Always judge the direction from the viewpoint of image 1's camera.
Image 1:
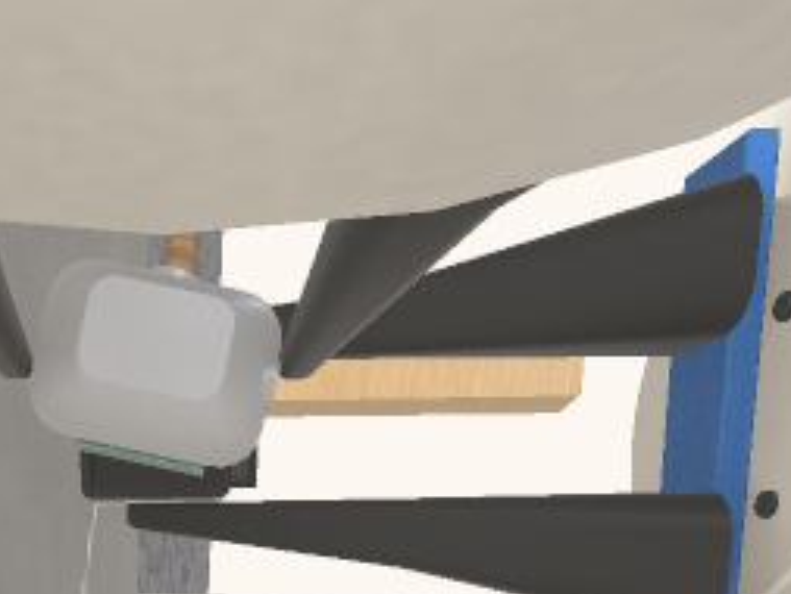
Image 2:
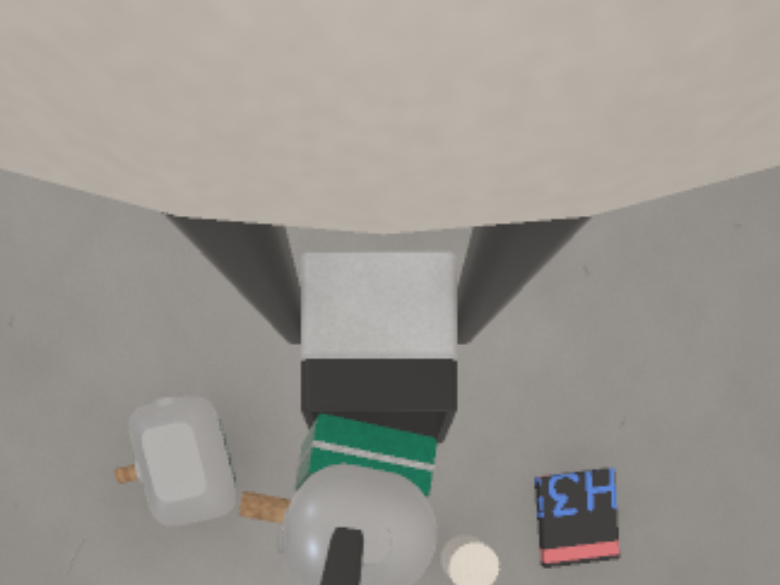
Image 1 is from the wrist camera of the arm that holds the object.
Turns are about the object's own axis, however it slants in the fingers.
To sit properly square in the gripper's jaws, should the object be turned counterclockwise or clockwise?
counterclockwise
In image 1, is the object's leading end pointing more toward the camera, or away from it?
away
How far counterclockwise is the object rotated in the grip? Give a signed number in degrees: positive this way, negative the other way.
-12.0
